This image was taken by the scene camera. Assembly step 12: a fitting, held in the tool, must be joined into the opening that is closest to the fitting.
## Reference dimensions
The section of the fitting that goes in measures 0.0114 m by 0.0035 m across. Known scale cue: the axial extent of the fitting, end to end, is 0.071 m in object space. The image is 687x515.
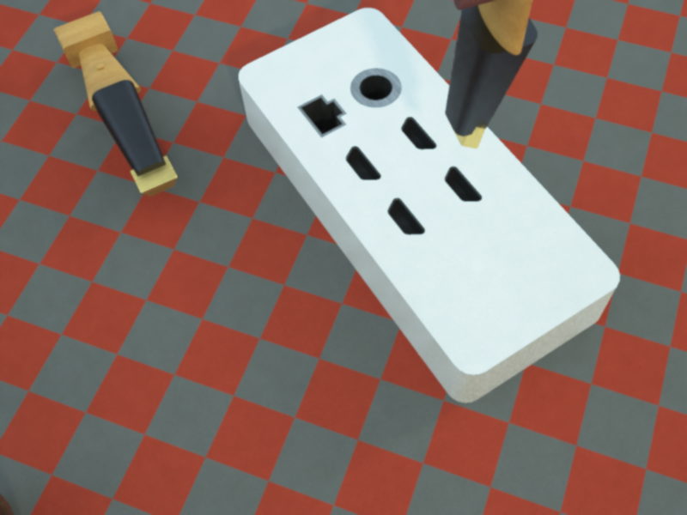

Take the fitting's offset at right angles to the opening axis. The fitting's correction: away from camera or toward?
Away from the camera.

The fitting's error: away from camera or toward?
Toward the camera.

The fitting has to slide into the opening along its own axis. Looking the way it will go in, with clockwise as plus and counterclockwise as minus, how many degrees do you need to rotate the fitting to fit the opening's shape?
-11°

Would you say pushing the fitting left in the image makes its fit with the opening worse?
Yes

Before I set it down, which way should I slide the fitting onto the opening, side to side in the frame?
Right

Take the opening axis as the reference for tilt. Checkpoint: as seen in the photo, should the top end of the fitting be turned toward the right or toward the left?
left

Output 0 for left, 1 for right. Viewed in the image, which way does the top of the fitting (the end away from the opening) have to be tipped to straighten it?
0

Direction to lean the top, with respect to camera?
Away from the camera.

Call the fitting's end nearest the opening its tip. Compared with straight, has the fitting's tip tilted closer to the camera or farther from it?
Farther from the camera.
